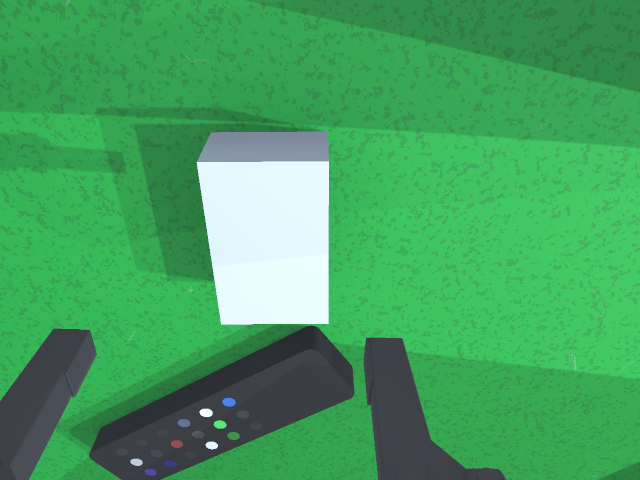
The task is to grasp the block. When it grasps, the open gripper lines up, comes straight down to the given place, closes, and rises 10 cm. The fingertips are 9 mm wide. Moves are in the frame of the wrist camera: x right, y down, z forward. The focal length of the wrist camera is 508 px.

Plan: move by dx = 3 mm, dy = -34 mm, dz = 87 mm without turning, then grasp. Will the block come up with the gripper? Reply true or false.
true

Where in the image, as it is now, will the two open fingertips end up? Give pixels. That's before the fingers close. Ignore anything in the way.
(188, 224) and (354, 229)

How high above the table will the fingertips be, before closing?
8 mm

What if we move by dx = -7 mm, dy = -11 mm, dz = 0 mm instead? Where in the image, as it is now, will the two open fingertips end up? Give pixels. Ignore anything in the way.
(68, 299) and (339, 307)
